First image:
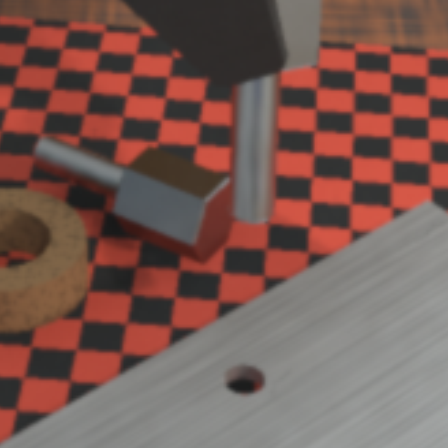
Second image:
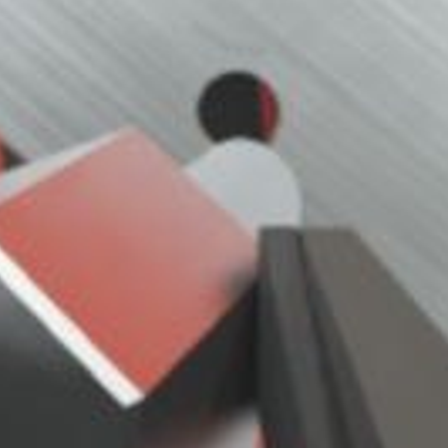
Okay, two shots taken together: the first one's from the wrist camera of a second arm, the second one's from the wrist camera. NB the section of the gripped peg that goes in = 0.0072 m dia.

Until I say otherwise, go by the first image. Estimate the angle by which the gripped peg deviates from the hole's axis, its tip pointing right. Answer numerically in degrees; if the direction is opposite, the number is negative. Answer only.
1
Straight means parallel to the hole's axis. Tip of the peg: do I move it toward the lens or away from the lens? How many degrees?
Away from the lens, 18°
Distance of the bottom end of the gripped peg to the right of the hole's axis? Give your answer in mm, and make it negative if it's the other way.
0.1
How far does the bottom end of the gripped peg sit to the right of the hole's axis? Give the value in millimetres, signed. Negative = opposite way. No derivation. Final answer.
0.1
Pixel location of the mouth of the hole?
(244, 379)
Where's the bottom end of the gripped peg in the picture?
(251, 217)
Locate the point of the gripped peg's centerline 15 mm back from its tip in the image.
(254, 120)
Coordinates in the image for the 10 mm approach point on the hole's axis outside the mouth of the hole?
(246, 336)
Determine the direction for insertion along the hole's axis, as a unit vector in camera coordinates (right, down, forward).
[-0.06, 0.63, 0.77]
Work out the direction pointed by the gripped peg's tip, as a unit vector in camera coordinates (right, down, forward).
[-0.05, 0.84, 0.54]
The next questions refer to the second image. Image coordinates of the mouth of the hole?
(238, 114)
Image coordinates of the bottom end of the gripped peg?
(250, 194)
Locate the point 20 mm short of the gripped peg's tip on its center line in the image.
(144, 284)
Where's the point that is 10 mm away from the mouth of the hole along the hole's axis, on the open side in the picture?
(241, 133)
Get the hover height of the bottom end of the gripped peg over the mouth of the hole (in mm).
34.3
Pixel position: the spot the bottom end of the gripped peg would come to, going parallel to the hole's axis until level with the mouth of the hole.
(238, 113)
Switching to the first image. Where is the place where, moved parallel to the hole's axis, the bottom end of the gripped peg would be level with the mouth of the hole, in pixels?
(244, 379)
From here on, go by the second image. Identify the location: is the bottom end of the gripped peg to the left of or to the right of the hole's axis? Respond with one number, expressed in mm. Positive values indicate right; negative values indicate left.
0.0
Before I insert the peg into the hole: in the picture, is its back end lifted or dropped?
Dropped
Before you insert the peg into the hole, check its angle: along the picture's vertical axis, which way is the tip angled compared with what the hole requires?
Up
